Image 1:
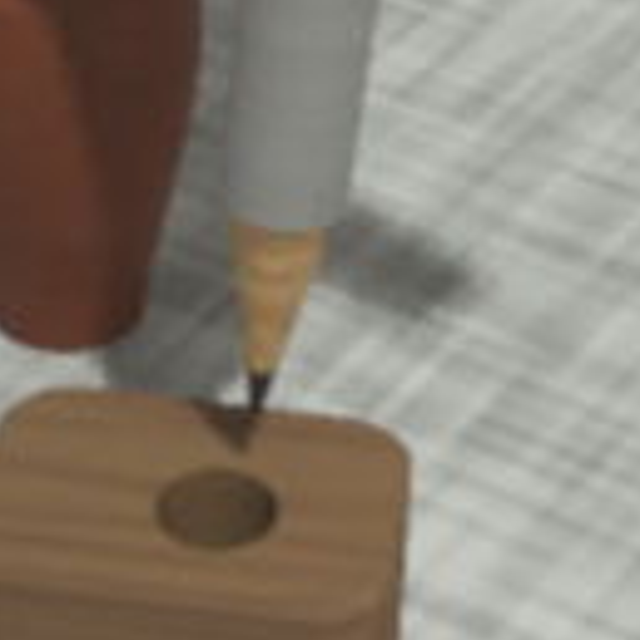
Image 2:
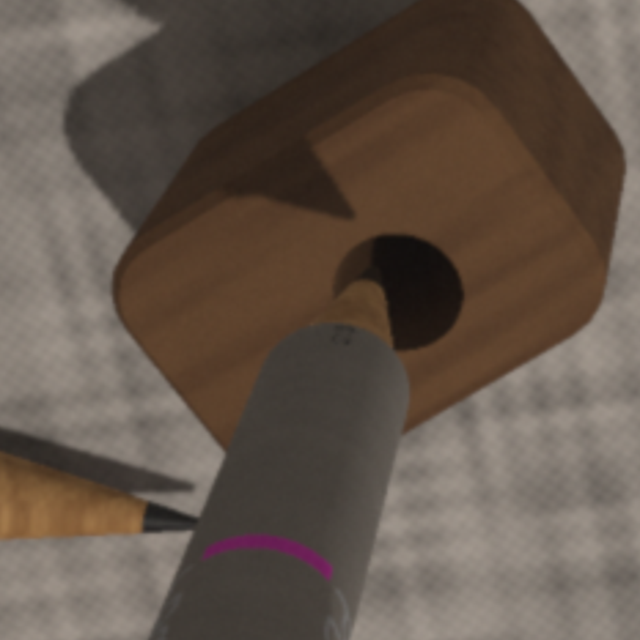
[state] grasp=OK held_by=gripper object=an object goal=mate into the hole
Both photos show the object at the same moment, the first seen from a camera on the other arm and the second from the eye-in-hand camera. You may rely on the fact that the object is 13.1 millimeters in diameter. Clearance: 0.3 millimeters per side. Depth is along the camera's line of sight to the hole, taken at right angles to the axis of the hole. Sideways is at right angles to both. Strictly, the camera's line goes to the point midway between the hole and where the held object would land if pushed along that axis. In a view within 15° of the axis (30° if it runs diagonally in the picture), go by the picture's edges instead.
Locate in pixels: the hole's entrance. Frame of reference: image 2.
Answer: (398, 292)

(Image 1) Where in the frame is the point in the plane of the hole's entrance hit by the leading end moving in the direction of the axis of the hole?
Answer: (254, 476)

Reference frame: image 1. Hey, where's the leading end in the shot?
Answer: (255, 412)

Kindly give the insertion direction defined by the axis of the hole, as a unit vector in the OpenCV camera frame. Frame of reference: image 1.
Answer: [0.01, 0.64, 0.77]

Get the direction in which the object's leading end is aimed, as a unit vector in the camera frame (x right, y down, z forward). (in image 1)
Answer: [-0.08, 0.64, 0.76]

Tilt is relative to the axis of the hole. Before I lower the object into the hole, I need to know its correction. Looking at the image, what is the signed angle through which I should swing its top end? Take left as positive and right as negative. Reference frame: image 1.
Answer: 5°

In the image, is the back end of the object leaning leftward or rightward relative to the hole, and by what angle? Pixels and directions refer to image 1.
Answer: Rightward, 5°

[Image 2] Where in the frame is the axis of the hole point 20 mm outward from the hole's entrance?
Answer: (362, 387)

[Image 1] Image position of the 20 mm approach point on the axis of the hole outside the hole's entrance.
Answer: (215, 362)

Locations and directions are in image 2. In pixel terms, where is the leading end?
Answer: (373, 272)

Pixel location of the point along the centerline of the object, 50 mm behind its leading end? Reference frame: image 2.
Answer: (292, 518)

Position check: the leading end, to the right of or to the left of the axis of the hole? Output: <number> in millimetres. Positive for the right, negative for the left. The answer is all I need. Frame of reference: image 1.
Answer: 4.2

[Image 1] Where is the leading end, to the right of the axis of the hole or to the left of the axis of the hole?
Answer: right

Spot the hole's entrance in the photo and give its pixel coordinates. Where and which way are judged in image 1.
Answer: (216, 509)

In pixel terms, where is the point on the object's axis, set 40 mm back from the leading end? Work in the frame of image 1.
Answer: (297, 83)

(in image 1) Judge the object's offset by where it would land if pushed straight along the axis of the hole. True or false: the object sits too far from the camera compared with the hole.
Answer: True

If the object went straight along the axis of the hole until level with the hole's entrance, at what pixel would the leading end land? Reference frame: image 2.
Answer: (389, 233)

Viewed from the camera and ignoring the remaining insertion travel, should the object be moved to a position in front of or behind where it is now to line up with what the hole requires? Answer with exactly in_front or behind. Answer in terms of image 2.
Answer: behind

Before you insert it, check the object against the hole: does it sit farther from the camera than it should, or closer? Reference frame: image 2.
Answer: Closer

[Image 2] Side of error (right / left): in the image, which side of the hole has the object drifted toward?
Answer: Left

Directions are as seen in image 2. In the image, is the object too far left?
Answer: Yes

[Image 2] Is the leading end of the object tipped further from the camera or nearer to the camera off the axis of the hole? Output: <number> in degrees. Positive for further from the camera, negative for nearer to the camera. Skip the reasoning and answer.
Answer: 5

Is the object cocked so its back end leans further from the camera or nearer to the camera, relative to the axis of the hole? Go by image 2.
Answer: nearer
